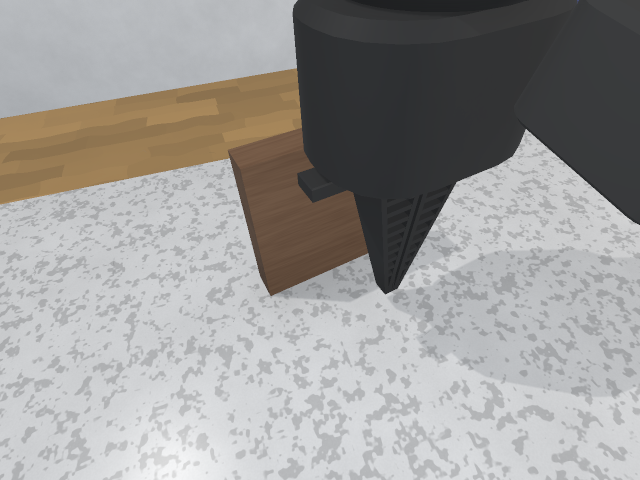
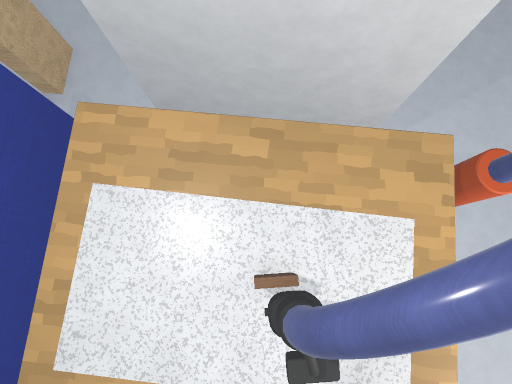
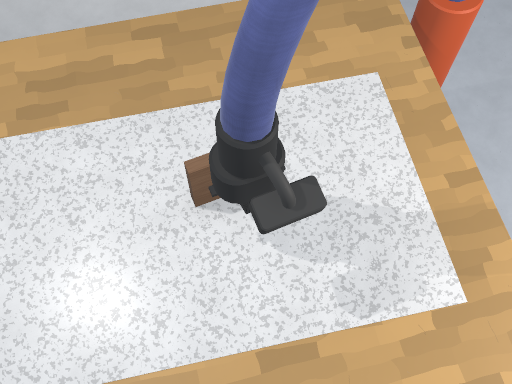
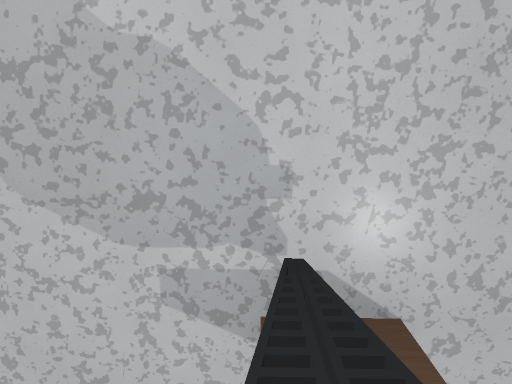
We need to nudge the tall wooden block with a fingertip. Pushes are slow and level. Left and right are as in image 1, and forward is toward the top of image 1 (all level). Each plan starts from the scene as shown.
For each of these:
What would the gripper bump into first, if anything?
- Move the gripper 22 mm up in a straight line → Nothing
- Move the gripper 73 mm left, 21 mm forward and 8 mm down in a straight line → The tall wooden block
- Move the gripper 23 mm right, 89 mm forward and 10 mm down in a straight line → The tall wooden block
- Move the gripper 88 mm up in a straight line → Nothing
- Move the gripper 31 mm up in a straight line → Nothing
